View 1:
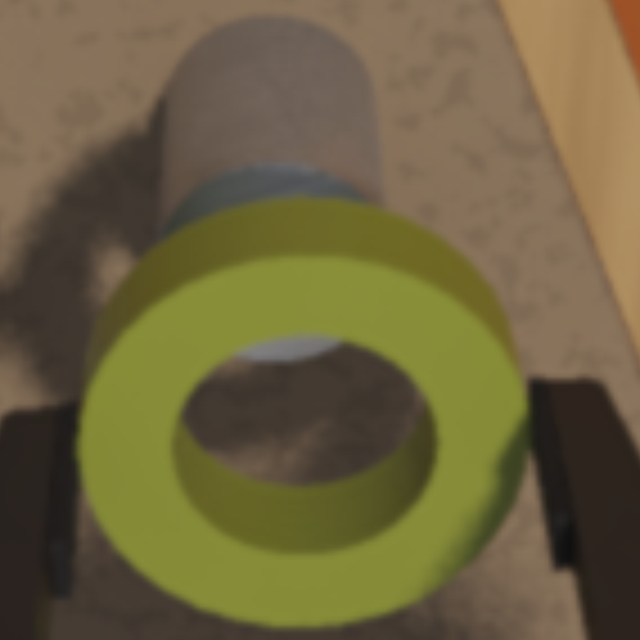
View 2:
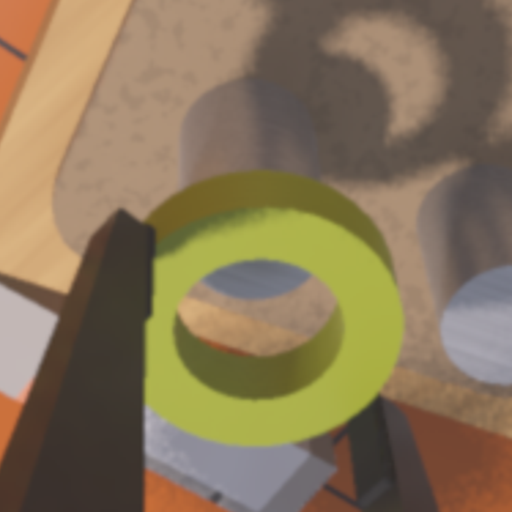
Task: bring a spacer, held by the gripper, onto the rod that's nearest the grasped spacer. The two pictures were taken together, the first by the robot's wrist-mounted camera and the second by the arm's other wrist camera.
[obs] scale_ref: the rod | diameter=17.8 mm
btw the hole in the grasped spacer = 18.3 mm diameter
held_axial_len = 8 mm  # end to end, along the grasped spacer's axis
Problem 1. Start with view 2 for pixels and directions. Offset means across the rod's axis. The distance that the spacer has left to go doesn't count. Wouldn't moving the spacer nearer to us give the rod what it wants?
No
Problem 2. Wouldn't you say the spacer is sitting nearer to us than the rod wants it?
Yes
